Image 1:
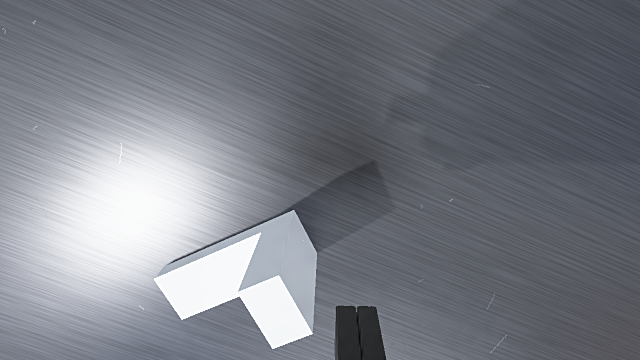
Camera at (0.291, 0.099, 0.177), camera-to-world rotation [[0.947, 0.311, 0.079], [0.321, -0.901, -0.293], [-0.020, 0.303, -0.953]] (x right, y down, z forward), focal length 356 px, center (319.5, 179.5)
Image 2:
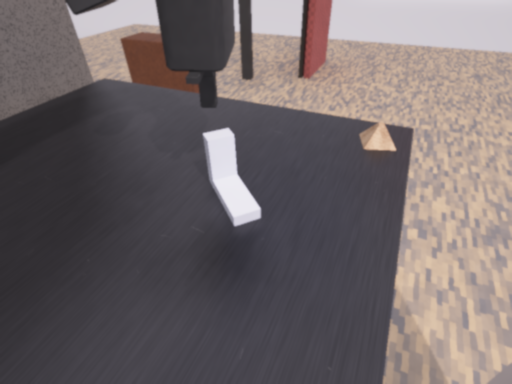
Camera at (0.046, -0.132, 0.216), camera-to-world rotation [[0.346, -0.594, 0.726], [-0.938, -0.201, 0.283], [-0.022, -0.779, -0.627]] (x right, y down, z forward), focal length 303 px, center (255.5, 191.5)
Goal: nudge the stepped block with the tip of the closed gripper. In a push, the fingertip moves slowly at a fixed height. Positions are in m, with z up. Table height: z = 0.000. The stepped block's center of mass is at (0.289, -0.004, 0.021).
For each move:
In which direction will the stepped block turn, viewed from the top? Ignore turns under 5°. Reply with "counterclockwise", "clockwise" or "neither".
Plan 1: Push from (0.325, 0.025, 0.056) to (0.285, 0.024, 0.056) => counterclockwise
